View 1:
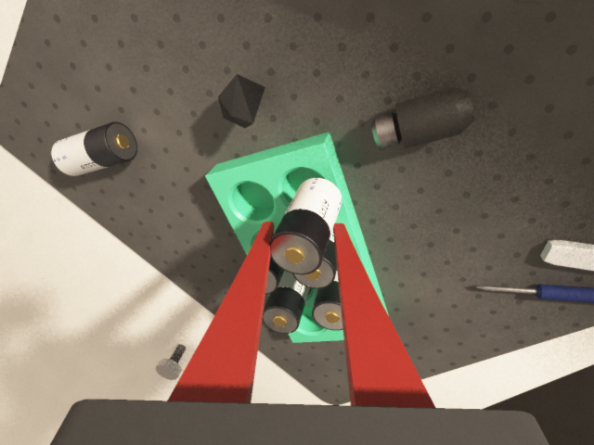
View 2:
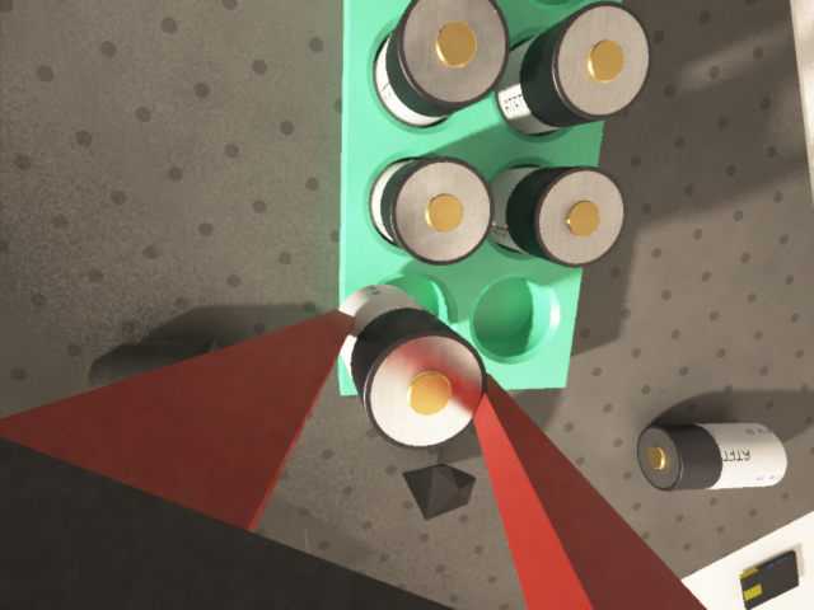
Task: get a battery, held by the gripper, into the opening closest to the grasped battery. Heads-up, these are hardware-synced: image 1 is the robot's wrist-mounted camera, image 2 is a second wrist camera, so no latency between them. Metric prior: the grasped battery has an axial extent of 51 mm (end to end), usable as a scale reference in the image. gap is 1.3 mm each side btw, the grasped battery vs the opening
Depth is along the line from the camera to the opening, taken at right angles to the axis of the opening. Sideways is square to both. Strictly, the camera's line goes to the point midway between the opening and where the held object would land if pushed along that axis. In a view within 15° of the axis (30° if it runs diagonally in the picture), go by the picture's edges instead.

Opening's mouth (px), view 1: (303, 191)
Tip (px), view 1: (319, 197)
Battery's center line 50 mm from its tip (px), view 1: (294, 254)
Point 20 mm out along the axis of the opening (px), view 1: (296, 208)
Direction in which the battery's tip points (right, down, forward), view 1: [0.28, -0.58, 0.76]
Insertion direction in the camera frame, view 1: [0.23, -0.54, 0.81]
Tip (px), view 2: (378, 326)
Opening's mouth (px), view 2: (409, 320)
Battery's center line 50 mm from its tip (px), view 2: (428, 392)
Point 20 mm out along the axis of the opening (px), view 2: (423, 340)
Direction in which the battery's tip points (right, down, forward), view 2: [-0.26, -0.22, 0.94]
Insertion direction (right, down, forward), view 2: [-0.19, -0.26, 0.95]
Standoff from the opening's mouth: 10 mm
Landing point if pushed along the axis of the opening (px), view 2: (373, 316)
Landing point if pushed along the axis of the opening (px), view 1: (322, 189)
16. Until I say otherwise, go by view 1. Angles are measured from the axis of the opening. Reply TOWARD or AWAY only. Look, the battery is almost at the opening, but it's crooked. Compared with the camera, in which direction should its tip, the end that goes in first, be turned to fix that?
AWAY
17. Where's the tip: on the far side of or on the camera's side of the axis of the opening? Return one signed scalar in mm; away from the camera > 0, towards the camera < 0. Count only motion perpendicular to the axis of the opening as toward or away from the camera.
-6
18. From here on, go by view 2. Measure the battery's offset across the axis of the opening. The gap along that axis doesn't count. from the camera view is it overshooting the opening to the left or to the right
to the left
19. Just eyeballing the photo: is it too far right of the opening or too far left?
It's too far left.
